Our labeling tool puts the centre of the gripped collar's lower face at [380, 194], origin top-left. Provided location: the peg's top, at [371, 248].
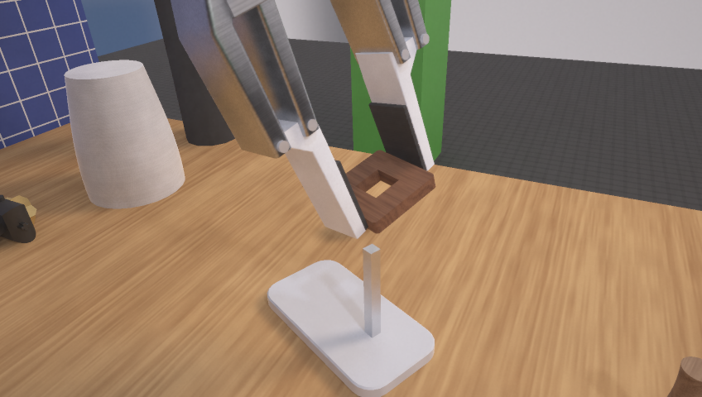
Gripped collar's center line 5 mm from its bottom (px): [377, 186]
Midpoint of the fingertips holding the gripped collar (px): [380, 194]
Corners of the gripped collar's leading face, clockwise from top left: [325, 202], [381, 160], [437, 186], [377, 235]
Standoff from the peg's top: 26.2 mm
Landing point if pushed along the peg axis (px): [380, 237]
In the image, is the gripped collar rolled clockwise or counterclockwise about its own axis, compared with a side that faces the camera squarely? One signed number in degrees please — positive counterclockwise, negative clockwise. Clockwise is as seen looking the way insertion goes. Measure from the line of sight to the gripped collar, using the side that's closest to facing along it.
+32.8
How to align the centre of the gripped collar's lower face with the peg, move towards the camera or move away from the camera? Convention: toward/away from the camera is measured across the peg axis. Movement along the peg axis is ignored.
Towards
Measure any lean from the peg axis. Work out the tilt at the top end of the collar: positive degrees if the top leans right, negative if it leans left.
-12.1°
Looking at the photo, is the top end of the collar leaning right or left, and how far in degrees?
Left, 12.1°
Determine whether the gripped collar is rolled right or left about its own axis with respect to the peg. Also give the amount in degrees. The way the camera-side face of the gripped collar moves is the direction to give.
0.4° left
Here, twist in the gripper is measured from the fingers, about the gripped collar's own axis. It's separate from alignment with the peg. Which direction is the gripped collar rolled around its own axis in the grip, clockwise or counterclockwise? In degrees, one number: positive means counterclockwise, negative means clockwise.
-6.6
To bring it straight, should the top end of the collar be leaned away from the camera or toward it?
Lean it 10.7 degrees away from the camera.
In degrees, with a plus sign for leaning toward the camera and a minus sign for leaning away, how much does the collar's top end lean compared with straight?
+10.7°
